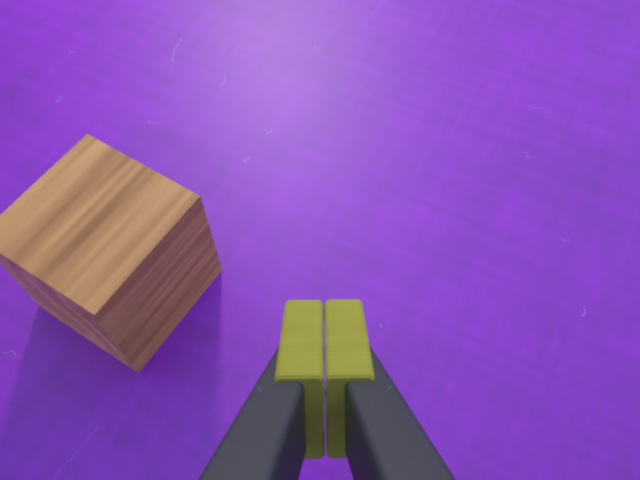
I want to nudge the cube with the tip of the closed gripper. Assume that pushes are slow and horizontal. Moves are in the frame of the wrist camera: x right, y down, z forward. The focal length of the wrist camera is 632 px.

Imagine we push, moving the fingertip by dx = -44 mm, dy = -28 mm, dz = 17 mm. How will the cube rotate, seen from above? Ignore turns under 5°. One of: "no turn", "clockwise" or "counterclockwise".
counterclockwise

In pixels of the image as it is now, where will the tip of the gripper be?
[161, 221]

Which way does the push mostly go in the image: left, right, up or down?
left

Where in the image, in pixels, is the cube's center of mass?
[113, 255]

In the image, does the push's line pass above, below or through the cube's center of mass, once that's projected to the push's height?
Above it
